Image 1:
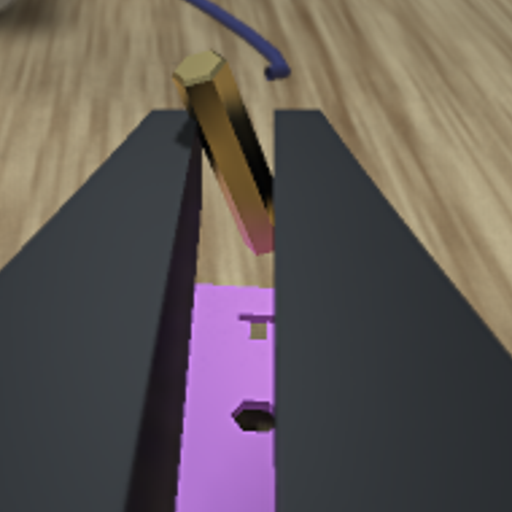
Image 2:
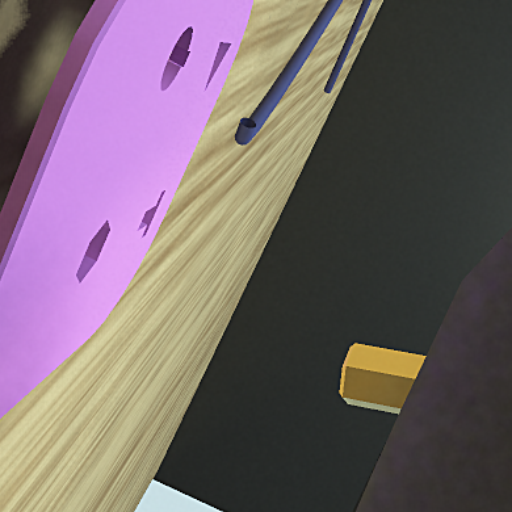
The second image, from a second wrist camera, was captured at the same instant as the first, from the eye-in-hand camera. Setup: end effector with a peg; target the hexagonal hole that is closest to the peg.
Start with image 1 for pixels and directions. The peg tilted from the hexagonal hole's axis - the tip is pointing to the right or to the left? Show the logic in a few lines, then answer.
Tip at [269, 239]
30 mm back along its center line: [208, 90]
If it were straight, that would be at [283, 60]
The difference has a component of 71.8 px to the left
At about 7.07 px/mm, that's 71.8 / 7.07 = 10.2 mm
Its rear end leans asin(10.2 / 30) = 20° that way, so its tip points to the right
Answer: right
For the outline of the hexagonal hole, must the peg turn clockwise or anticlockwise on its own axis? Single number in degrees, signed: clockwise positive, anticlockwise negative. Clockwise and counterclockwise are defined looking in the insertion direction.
0
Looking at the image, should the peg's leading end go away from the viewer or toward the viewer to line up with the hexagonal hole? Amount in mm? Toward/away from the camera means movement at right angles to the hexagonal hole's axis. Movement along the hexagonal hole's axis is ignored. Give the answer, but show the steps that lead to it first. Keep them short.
Image 1: tip at [269, 239], hexagonal hole at [256, 416]
Image 2: tip at [347, 373], hexagonal hole at [93, 251]
Let g be the gap along the axis, d the offset away from image 1's camera, and s the offset to the right in image 1
s ≈ 0.0 mm
In image 1 it looks 26.7 mm out along the axis: 0.76 g + 0.65 d = 26.7
In image 2 it looks 33.9 mm out along the axis: 0.98 g + 0.19 d + 0.06 s = 33.9
Solving: g = 34.4 mm, d = 0.8 mm
Answer: toward, 0.8 mm
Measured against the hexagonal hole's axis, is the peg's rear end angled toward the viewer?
yes
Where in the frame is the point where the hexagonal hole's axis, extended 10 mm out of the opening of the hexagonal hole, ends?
[259, 368]
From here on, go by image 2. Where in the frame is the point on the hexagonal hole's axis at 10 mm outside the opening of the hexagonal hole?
[169, 288]
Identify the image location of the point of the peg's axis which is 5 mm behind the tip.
[385, 380]
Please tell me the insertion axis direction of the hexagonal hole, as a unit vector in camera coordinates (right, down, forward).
[-0.89, -0.44, -0.10]
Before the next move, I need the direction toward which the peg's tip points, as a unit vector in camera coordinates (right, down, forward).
[-0.97, -0.17, 0.20]
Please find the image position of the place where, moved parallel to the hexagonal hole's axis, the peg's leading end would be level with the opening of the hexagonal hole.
[96, 250]
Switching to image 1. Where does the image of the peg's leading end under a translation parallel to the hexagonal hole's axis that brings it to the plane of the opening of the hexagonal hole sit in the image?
[256, 411]
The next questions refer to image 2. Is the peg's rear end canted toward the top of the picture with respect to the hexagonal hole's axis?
yes
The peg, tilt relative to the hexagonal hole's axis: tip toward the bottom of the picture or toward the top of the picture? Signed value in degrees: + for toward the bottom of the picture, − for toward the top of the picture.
15
